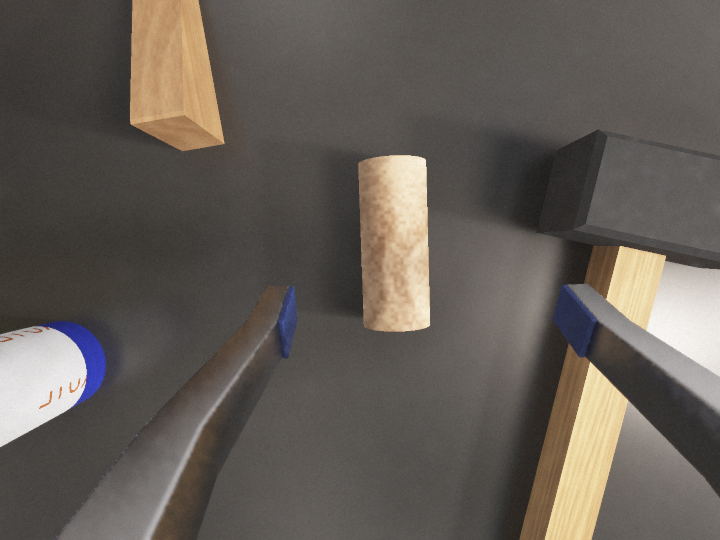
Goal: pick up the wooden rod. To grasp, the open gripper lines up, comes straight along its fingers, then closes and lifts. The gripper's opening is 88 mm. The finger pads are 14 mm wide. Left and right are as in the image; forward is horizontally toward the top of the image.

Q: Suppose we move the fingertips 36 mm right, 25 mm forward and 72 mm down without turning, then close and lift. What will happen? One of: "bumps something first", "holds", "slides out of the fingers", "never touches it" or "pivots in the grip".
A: bumps something first

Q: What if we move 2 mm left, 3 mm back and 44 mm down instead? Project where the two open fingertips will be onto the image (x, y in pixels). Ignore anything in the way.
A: [308, 295] and [505, 294]

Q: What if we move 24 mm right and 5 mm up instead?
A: [367, 306] and [640, 304]
